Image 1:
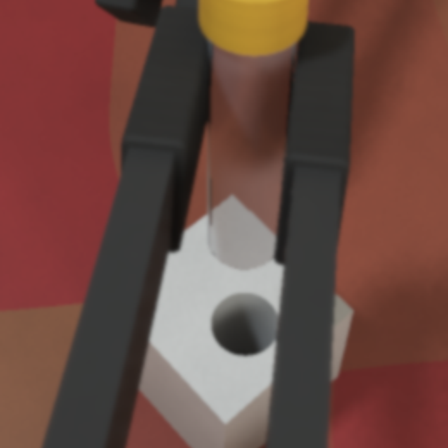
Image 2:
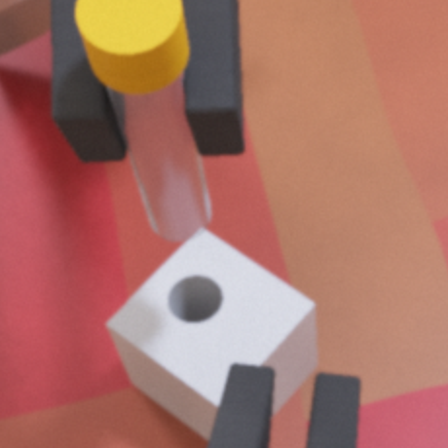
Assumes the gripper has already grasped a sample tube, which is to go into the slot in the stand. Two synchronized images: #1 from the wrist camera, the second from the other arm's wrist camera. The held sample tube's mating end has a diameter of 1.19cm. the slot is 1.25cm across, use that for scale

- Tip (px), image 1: [244, 242]
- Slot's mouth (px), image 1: [245, 323]
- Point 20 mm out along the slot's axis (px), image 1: [249, 271]
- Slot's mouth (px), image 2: [195, 298]
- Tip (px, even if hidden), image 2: [180, 216]
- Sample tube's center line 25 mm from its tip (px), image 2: [162, 145]
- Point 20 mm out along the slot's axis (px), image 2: [182, 248]
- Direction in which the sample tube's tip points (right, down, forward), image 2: [-0.01, 0.31, 0.95]
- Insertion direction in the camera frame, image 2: [0.03, 0.43, 0.90]
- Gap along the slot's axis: 3.04 cm
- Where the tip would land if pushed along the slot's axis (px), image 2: [200, 297]
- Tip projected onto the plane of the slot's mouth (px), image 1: [238, 324]
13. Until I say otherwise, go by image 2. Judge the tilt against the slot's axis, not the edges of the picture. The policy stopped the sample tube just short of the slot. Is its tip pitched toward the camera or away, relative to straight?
Its tip is pitched away from the camera.
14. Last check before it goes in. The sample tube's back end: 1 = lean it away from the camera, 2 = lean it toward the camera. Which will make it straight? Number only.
1
